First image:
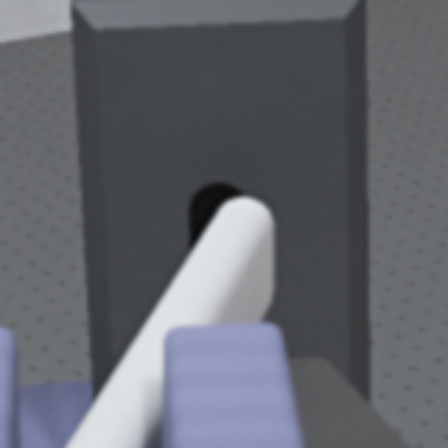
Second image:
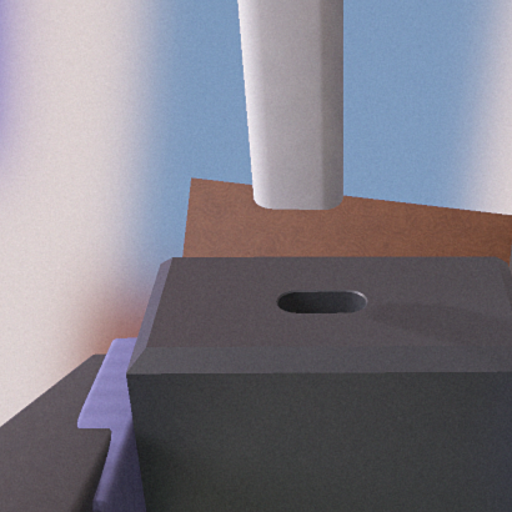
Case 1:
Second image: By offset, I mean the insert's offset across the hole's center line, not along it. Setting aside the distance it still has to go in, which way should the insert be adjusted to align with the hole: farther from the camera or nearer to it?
Nearer
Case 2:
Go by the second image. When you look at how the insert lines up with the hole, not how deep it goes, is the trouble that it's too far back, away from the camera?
Yes
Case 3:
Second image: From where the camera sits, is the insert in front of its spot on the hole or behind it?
behind
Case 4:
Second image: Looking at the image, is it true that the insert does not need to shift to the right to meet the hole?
No
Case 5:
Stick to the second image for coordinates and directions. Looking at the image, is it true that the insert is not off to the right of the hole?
Yes
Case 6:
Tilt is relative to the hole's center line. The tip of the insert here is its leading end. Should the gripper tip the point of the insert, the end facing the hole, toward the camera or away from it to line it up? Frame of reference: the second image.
Toward the camera
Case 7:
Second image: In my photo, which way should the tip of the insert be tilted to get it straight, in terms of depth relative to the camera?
Toward the camera
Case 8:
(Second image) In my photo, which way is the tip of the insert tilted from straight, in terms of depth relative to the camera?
Away from the camera
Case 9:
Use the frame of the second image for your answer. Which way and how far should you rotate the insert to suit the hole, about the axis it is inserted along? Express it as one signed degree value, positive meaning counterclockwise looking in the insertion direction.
+2°
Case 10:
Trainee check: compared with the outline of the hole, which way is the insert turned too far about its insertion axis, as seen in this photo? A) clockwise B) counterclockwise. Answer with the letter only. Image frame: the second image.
A
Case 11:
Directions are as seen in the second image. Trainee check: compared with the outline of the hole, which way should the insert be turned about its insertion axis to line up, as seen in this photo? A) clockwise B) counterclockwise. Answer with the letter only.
B
